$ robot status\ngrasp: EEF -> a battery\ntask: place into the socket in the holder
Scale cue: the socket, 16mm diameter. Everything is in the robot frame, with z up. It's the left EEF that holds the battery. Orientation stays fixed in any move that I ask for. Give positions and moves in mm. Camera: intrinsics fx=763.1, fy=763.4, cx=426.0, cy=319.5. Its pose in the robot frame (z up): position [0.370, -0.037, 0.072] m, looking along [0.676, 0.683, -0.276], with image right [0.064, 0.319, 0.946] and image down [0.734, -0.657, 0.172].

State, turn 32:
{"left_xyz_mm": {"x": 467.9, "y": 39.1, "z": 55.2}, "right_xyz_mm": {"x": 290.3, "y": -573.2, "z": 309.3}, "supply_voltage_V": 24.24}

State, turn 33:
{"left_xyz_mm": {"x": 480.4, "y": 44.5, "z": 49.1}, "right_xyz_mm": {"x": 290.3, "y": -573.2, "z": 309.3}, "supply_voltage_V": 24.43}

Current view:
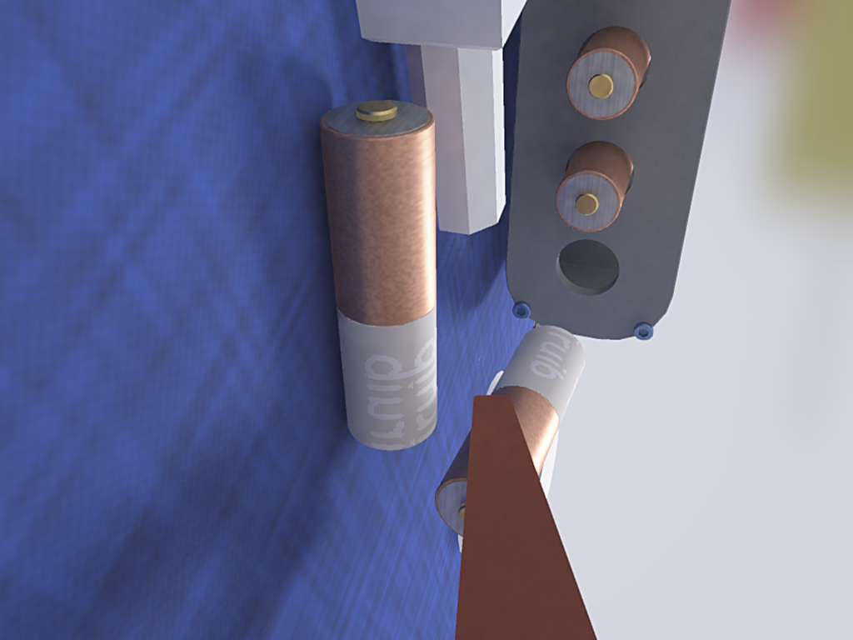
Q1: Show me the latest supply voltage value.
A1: 24.43 V
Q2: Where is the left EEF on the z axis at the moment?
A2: 49.1
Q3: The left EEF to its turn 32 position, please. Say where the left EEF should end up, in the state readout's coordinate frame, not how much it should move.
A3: {"x": 467.9, "y": 39.1, "z": 55.2}
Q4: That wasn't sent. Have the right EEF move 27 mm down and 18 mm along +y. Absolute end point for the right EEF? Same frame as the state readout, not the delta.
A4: {"x": 290.3, "y": -555.2, "z": 282.3}
